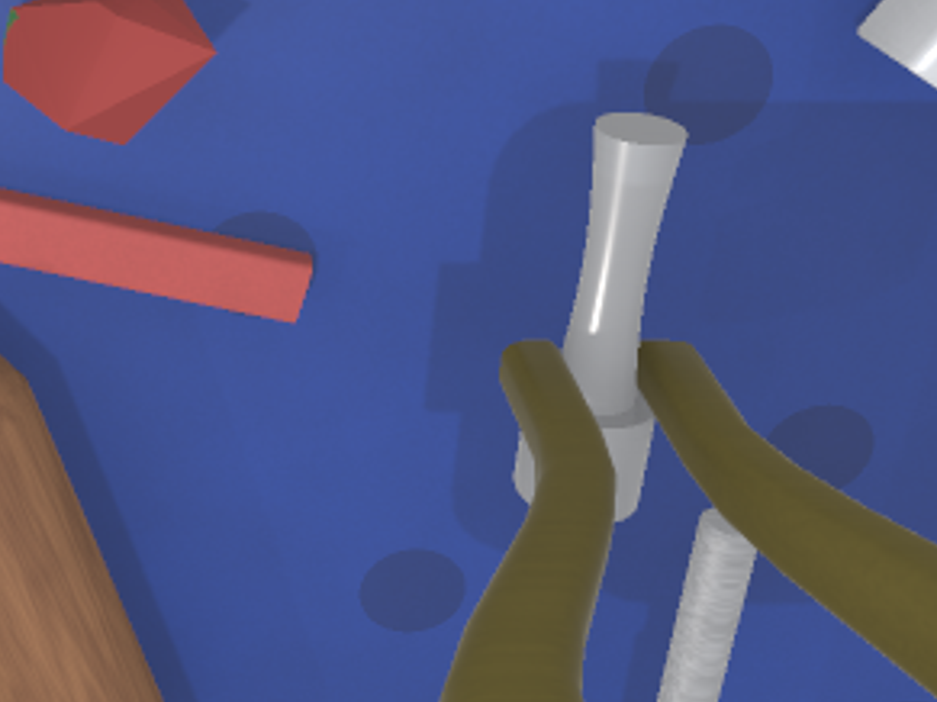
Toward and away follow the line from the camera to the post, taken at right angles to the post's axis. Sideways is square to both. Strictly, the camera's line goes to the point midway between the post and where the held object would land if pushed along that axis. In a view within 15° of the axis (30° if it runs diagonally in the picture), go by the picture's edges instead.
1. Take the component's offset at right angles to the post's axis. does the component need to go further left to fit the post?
no

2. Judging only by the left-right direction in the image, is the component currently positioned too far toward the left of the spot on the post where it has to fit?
Yes
